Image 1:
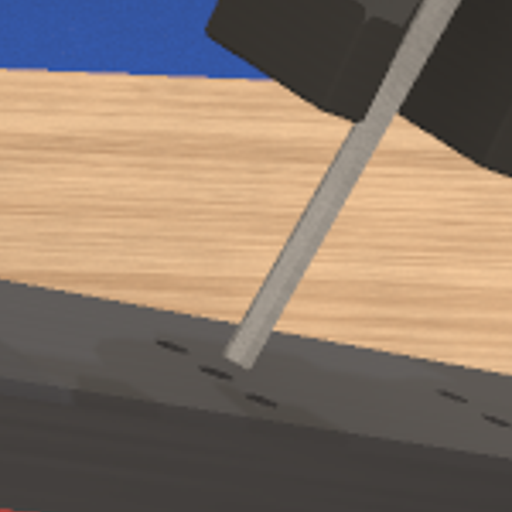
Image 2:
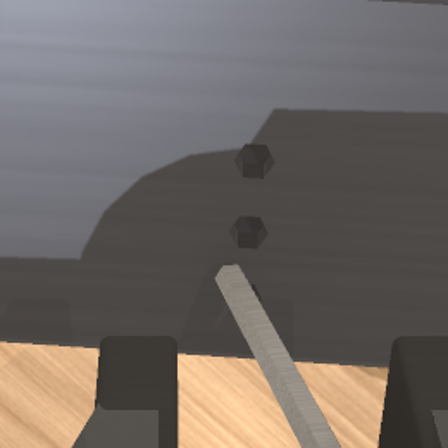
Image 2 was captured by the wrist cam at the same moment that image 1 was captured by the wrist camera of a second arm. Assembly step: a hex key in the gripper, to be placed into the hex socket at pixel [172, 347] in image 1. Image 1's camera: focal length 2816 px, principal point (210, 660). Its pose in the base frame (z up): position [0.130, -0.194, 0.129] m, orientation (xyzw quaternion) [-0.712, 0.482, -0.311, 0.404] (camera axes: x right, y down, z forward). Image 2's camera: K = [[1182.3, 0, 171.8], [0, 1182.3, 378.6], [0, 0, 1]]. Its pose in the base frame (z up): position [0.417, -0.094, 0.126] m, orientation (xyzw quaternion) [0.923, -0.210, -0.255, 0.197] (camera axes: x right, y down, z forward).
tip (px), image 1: (235, 363)
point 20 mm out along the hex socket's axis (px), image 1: (239, 148)
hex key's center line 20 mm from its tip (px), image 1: (343, 174)
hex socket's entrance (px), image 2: (254, 161)
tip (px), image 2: (229, 276)
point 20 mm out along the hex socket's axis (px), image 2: (253, 253)
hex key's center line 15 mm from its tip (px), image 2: (270, 353)
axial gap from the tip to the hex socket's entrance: 2.2 mm
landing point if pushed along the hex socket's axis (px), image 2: (229, 266)
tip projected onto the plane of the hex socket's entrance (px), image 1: (227, 385)
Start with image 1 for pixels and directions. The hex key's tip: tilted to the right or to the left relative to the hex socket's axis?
left
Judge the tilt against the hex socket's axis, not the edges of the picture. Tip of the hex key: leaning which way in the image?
Left
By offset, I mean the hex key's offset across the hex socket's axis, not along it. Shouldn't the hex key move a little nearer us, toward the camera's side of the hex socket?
No
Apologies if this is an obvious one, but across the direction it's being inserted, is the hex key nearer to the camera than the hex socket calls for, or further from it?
nearer
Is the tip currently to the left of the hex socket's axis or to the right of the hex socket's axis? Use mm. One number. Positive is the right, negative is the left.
+6.1
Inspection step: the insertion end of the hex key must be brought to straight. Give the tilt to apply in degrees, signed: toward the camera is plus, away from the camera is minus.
-10°
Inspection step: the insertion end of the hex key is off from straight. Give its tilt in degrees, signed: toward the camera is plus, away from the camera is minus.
10°
